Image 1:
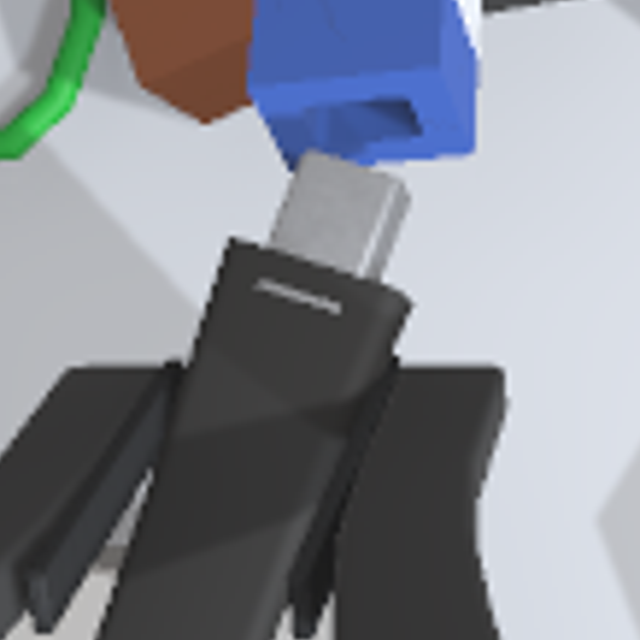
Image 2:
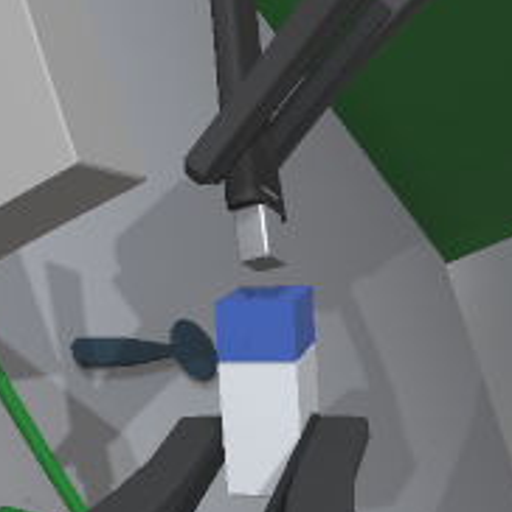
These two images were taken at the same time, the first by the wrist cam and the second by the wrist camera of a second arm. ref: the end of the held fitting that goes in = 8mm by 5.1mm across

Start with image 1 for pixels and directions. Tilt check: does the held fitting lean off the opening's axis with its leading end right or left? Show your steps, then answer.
Leading end at (358, 173)
30 mm back along its center line: (214, 556)
If it were straight, that would be at (335, 550)
The difference has a component of 124.0 px left
At about 14.19 px/mm, that's 124.0 / 14.19 = 8.7 mm
Its tail end leans asin(8.7 / 30) = 17° that way, so its leading end points right
So: right

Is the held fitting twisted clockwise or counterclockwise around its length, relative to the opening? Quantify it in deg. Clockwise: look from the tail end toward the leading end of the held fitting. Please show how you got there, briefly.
Across its leading end, its midline runs from (311, 159) to (405, 187)
Matched to the opening, that would run from (313, 161) to (404, 185)
So it's rolled about 7° clockwise
So: clockwise, 7°

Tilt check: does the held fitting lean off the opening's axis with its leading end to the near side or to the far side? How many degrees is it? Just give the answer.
near side, 17°

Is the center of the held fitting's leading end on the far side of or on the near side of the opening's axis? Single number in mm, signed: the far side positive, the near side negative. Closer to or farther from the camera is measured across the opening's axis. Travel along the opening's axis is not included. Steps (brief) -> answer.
Image 1: leading end at (358, 173), opening at (362, 121)
Image 2: leading end at (263, 263), opening at (265, 293)
Let g be the gap along the axis, d the offset away from image 1's camera, and s the offset to the right in image 1
s ≈ 0.0 mm
In image 1 it looks 3.8 mm out along the axis: 0.83 g + 0.55 d = 3.8
In image 2 it looks 0.0 mm across the axis (right is positive): -0.86 d - 0.51 s = 0.0
Solving: g = 4.6 mm, d = 0.0 mm
So: 0.0

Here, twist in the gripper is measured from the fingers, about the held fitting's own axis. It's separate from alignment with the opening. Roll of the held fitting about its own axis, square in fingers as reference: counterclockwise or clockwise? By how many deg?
0°

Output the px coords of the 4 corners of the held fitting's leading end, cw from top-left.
(304, 147), (399, 176), (411, 198), (318, 170)

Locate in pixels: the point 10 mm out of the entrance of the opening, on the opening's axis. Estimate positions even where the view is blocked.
(353, 236)

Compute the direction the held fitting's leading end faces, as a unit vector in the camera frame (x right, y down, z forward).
[0.31, -0.93, 0.22]

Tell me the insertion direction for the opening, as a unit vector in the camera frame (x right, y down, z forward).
[-0.04, -0.90, 0.44]

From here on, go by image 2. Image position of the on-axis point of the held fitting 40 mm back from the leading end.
(236, 28)

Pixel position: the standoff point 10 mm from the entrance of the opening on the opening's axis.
(262, 227)

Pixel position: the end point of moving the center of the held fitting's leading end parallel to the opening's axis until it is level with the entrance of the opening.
(265, 293)

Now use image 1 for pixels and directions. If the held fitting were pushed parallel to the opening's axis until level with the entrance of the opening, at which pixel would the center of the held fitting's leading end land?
(362, 121)

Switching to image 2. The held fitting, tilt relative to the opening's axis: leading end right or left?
right
